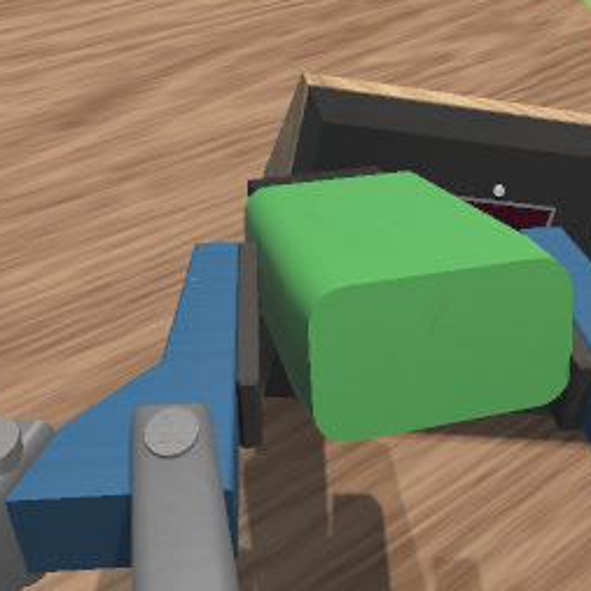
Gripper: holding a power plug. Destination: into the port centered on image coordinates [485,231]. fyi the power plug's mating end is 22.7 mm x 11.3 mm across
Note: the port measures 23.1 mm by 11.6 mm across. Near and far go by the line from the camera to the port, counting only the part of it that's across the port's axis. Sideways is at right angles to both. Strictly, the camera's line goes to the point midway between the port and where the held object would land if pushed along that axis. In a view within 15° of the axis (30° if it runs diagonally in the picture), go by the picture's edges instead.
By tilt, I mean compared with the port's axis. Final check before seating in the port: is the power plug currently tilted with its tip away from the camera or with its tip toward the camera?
It is tilted with its tip 9° away from the camera.

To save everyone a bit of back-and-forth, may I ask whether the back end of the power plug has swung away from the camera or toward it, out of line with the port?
Toward

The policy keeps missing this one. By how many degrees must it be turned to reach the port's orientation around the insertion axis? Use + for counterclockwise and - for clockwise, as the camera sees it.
-12°

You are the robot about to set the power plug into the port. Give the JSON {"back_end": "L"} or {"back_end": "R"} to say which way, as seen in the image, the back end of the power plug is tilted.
{"back_end": "R"}

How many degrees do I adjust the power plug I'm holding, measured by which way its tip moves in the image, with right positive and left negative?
12°

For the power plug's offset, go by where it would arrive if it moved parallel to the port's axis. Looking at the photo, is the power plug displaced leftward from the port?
Yes

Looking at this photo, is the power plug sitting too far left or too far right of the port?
It's sitting too far left.

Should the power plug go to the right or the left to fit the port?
It should go to the right.

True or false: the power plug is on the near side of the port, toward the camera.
True

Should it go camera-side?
No.

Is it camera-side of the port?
Yes.
